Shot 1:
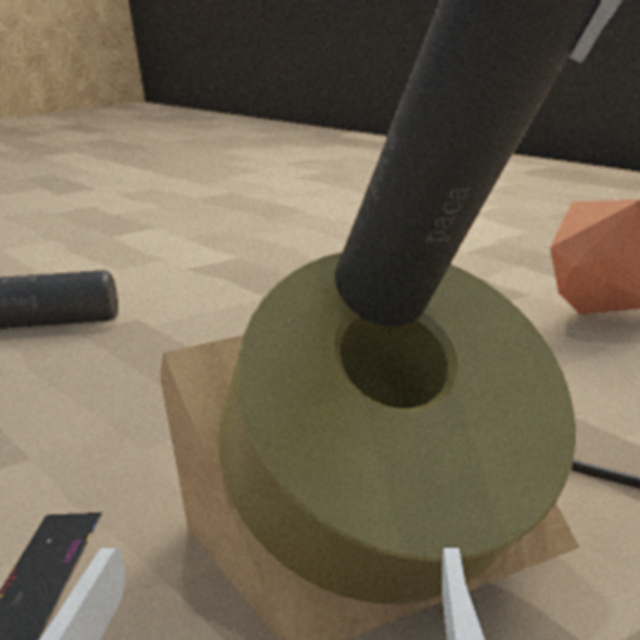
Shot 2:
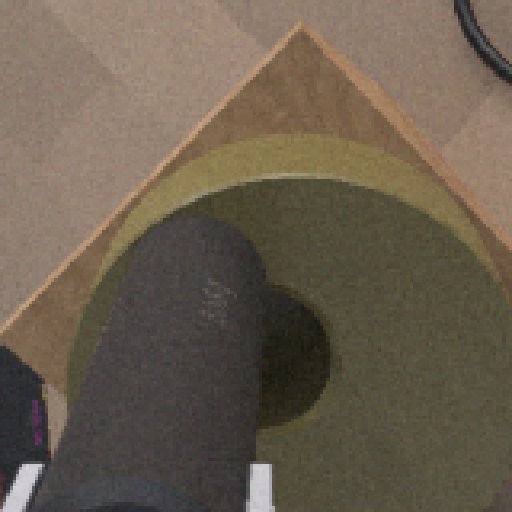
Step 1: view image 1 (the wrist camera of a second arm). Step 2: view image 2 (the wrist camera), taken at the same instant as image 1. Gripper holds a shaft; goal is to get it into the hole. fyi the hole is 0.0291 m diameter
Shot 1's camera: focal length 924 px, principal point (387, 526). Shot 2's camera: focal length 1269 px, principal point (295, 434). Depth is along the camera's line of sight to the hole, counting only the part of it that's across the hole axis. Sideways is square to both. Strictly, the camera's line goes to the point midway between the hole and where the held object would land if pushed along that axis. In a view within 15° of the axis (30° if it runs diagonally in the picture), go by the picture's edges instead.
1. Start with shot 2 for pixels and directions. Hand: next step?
Shift the shaft 12.9 mm right and 14.9 mm away from the camera. Then push it straight in.
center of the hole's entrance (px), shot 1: (397, 354)
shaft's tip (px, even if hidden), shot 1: (380, 289)
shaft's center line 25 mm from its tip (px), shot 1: (410, 225)
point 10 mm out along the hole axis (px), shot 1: (409, 332)
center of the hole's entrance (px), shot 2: (255, 364)
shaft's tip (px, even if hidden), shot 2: (197, 280)
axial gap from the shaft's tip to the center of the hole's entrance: 0.1 mm
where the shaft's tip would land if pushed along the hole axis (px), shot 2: (197, 280)
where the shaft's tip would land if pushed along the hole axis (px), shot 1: (380, 289)
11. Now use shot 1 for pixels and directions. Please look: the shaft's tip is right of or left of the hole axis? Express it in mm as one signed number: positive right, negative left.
-11.5
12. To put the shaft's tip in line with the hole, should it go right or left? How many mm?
11.5 mm right
